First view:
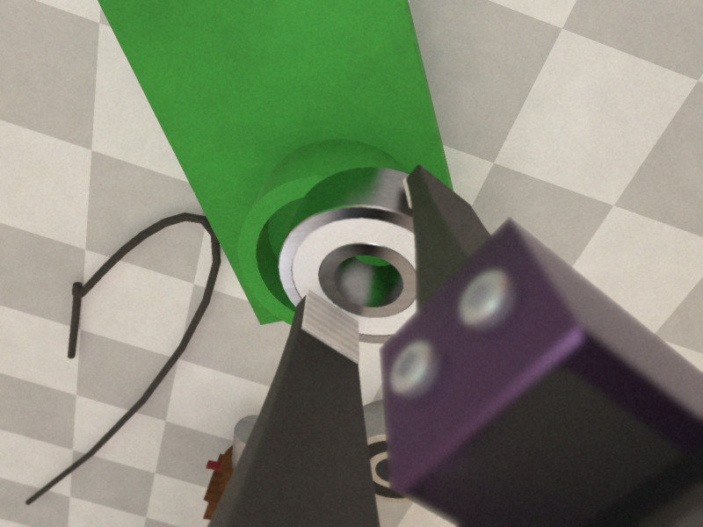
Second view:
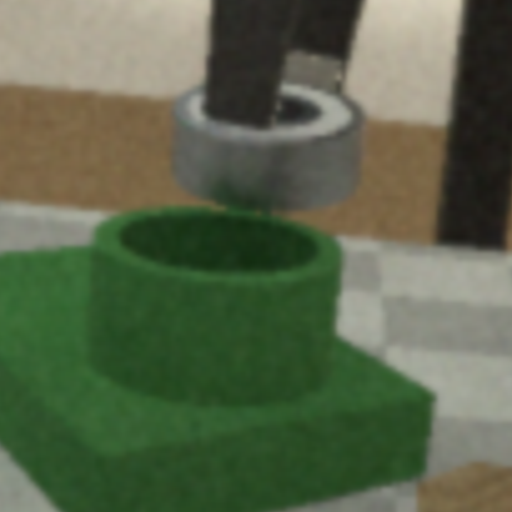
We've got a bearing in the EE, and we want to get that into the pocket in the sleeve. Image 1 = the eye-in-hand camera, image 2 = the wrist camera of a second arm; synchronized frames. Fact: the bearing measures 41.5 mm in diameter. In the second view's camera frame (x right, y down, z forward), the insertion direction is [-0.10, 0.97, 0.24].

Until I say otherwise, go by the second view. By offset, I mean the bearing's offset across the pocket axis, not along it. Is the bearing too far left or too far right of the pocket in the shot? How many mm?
Right, 8.8 mm
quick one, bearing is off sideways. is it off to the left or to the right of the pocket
to the right
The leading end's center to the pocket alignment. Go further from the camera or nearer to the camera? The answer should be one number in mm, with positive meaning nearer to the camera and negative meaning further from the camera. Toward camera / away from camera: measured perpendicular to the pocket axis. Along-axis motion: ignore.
+17.1
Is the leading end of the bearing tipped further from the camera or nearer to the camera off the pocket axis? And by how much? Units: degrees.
9° further
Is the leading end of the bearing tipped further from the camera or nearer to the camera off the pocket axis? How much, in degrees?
9° further
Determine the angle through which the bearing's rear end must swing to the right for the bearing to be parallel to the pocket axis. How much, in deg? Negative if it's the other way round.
+2
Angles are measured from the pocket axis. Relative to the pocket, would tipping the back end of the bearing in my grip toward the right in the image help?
Yes
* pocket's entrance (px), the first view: [331, 263]
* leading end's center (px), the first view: [376, 241]
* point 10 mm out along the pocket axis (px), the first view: [326, 284]
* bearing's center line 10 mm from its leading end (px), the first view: [371, 268]
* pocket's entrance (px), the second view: [218, 241]
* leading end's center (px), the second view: [265, 173]
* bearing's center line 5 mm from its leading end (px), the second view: [267, 151]
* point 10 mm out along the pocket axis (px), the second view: [222, 194]
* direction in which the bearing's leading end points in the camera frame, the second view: [-0.07, 0.92, 0.39]
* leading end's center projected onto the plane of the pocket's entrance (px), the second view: [261, 222]
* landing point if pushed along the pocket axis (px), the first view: [379, 219]
